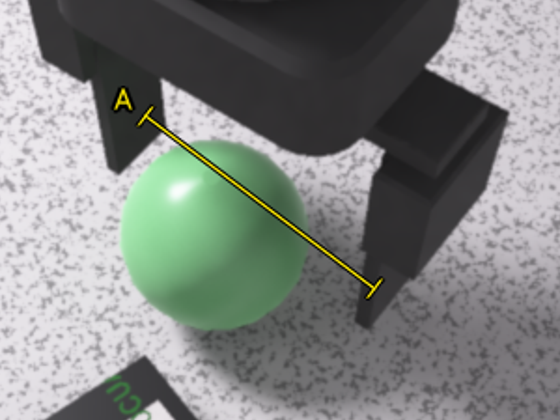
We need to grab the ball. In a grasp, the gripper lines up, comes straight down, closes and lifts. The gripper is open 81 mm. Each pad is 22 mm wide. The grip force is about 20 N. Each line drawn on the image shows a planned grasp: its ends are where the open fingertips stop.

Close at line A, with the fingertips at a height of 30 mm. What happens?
It's held firmly, and lifts cleanly.
